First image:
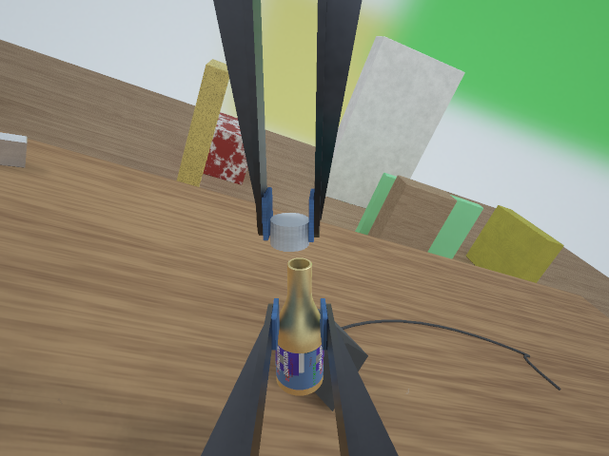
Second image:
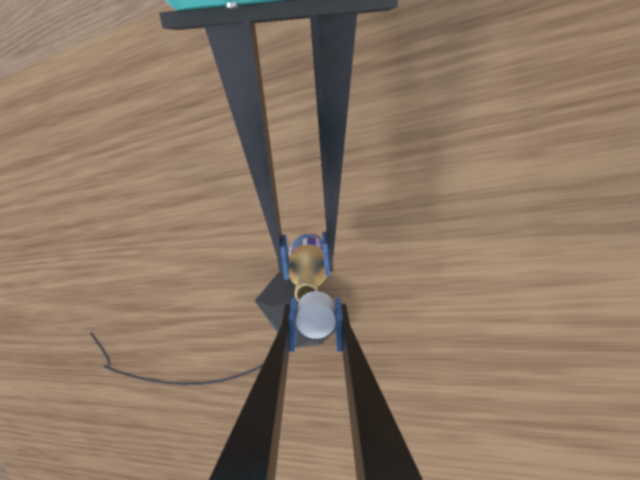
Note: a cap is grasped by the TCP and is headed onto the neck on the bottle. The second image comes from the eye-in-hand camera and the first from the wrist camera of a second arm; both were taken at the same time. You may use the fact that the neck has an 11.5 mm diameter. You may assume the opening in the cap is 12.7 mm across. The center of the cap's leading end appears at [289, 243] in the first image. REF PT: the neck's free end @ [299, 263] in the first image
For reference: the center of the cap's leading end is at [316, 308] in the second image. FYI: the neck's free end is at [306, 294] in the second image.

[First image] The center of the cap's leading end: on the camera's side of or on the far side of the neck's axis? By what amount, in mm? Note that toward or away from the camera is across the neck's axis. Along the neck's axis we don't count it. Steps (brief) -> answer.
The first image: leading end at [289, 243], neck at [299, 263]
The second image: leading end at [316, 308], neck at [306, 294]
Let g be the gap along the axis, d the offset away from the first image's camera, and s the offset to the right in the first image
s ≈ -4.5 mm
In the first image it looks 9.2 mm out along the axis: 0.87 g + 0.5 d + 0.01 s = 9.2
In the second image it looks 6.0 mm out along the axis: 0.43 g + 0.89 d + 0.14 s = 6.0
Solving: g = 8.8 mm, d = 3.2 mm
Answer: far side, 3.2 mm

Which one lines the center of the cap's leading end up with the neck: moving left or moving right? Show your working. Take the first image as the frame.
Leading end at [289, 243], neck at [299, 263]
Gap along the axis ≈ 8.9 mm
Pushed straight on, it lands at [289, 260]
Its miss has a component of 9.6 px left
Scale that way ≈ 2.15 px/mm
Offset = 9.6 / 2.15 = 4.5 mm
Answer: right

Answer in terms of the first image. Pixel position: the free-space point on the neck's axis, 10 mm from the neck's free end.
[299, 244]

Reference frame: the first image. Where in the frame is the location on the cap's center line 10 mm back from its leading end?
[290, 223]

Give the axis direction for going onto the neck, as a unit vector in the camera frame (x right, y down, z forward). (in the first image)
[0.00, 0.92, 0.39]

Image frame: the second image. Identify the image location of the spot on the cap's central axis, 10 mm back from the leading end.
[315, 319]

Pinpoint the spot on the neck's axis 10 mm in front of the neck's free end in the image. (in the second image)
[306, 303]

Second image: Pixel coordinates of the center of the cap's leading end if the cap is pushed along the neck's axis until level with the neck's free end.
[316, 299]

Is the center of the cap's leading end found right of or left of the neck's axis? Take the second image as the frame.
right
